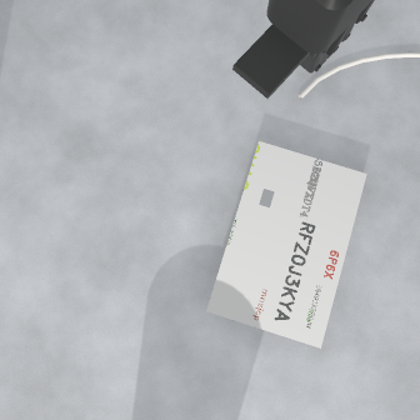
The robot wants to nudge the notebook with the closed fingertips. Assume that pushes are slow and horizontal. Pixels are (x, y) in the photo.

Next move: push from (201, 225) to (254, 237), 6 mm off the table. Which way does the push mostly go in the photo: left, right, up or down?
right

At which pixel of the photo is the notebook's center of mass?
(287, 241)

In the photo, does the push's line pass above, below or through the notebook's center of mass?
Through it

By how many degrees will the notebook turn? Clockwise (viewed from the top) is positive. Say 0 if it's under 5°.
0
